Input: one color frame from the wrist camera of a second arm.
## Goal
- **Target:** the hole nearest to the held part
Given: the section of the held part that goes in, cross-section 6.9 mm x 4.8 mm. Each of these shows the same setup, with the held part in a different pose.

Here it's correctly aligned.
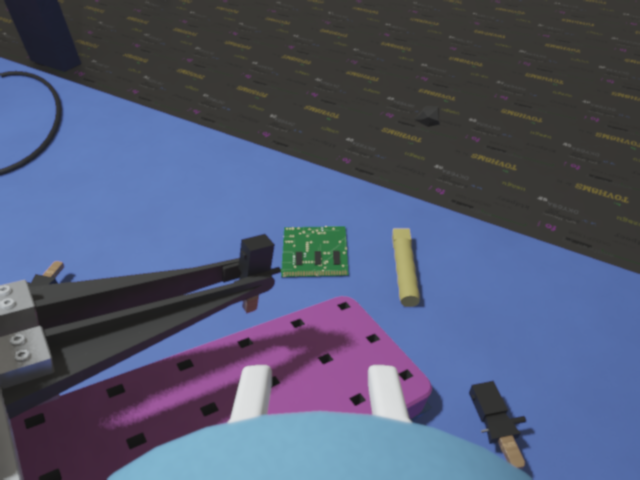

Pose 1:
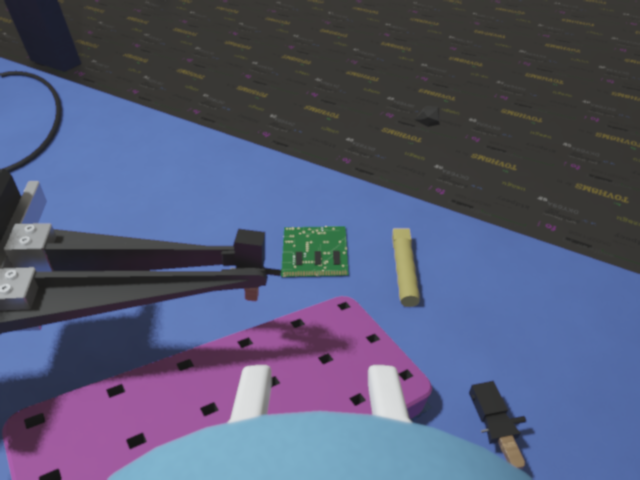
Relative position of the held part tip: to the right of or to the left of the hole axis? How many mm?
1 mm right

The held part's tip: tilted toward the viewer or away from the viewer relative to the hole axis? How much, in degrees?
7.9° away

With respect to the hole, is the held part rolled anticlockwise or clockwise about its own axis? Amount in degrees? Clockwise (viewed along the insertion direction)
39.3° clockwise

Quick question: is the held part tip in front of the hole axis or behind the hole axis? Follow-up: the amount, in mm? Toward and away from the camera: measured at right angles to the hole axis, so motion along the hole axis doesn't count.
4 mm behind

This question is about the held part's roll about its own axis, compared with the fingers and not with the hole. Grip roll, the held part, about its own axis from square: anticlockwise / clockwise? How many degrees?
12.9° clockwise
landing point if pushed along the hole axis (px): (247, 337)

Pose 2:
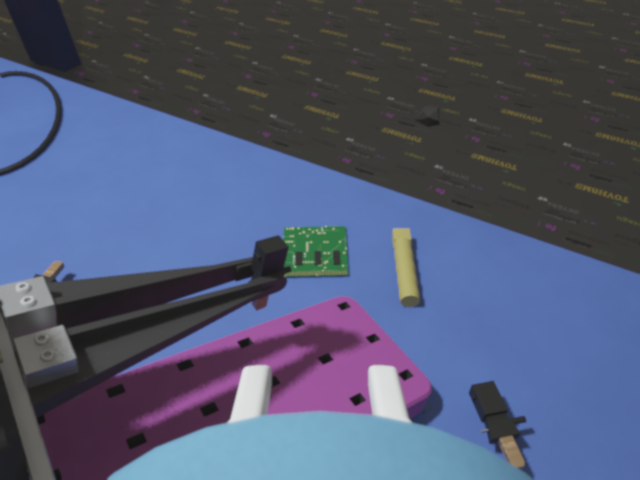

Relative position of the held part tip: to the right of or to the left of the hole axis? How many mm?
5 mm right

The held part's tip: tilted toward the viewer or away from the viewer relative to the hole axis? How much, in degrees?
3.6° away

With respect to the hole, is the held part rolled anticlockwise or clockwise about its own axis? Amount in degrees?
1.8° anticlockwise

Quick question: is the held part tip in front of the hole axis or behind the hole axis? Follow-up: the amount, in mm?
4 mm behind

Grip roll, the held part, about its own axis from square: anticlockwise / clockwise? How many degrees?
0.1° anticlockwise
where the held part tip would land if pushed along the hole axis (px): (254, 338)

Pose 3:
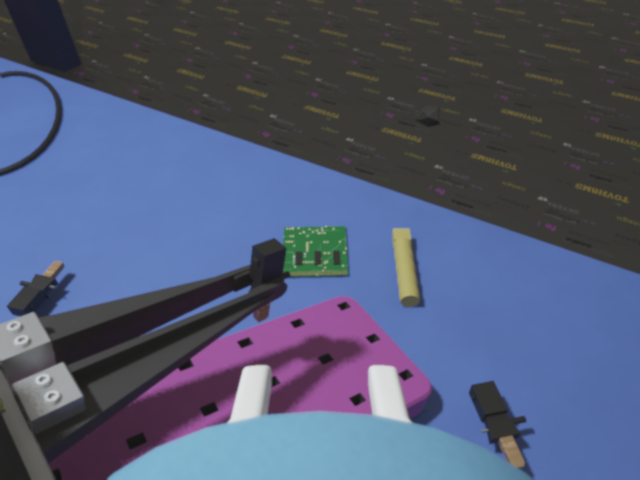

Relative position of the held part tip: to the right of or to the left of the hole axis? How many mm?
6 mm right

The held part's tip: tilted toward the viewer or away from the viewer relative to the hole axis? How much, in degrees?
2.9° toward

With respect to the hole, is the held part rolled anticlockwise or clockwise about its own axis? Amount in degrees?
7.8° anticlockwise

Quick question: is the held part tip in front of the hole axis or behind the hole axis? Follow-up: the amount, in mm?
7 mm in front

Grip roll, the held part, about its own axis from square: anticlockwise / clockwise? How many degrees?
0.1° clockwise
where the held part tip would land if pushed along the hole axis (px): (255, 353)

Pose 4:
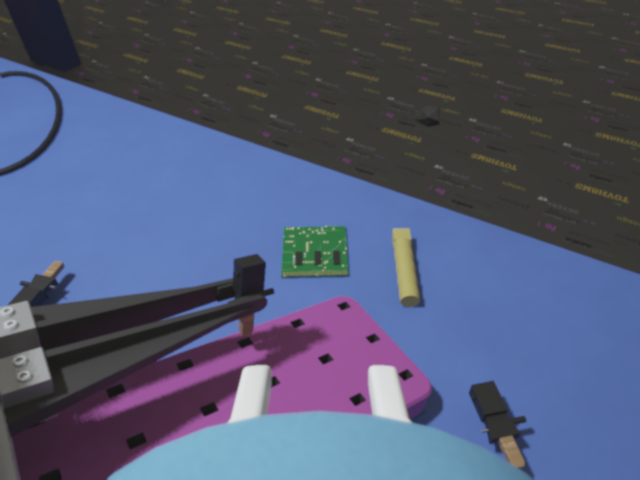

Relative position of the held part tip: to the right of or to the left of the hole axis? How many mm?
0 mm

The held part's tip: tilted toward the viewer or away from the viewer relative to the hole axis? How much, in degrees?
8.8° toward

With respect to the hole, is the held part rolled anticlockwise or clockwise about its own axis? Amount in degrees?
0.5° clockwise

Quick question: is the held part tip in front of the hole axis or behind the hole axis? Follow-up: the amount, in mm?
3 mm in front

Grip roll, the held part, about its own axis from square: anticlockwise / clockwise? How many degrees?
0.2° clockwise
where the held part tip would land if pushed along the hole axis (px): (243, 347)

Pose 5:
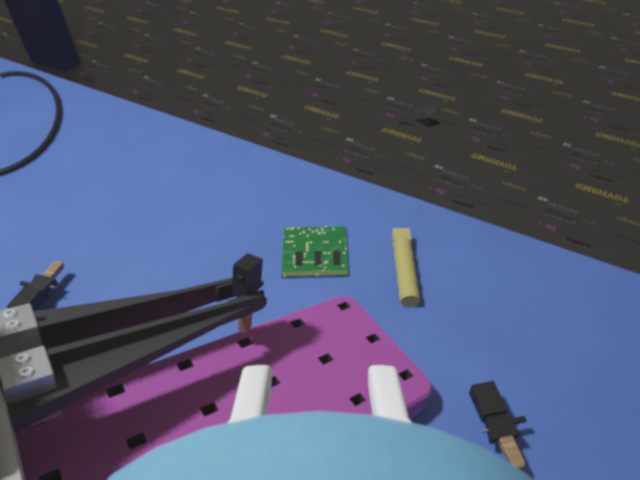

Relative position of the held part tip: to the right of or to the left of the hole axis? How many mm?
1 mm left

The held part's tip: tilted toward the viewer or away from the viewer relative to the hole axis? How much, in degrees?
5.1° toward

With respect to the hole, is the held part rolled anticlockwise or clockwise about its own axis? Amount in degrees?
28.8° anticlockwise

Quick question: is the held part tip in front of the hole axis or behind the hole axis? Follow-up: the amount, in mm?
1 mm behind

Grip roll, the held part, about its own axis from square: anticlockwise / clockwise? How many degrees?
28.8° anticlockwise
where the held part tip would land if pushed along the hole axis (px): (243, 340)

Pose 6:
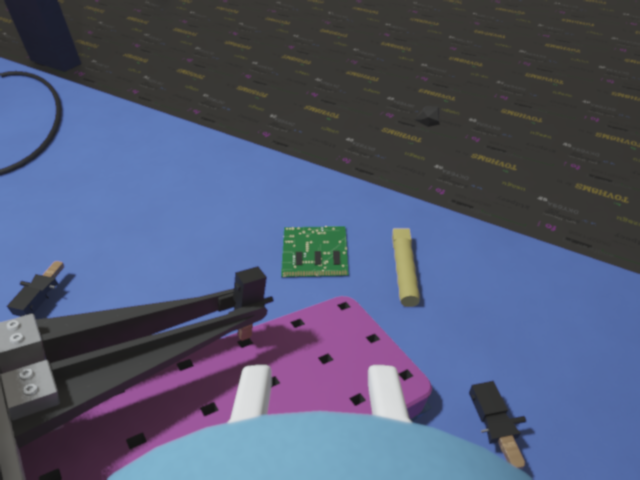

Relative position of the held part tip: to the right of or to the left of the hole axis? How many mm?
1 mm left

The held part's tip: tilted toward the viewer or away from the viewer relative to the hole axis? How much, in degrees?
0.7° toward

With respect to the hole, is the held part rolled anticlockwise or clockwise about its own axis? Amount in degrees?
0.4° clockwise

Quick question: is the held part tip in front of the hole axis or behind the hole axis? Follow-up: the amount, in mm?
1 mm behind

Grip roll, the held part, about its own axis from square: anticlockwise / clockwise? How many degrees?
0.0°
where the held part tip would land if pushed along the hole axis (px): (243, 340)

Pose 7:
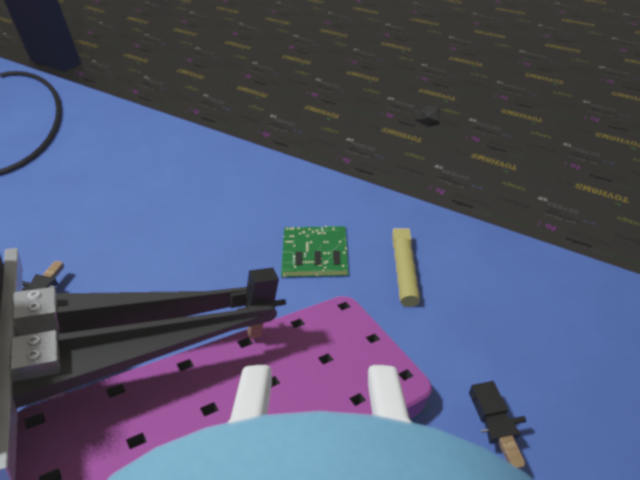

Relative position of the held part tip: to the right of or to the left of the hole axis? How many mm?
4 mm right

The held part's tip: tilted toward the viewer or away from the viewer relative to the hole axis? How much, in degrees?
0.2° away

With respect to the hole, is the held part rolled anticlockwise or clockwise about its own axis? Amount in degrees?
11.0° clockwise

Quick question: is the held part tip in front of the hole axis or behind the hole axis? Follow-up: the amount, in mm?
3 mm behind

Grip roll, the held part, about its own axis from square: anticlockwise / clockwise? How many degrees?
0.0°
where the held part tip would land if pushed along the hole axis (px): (253, 339)
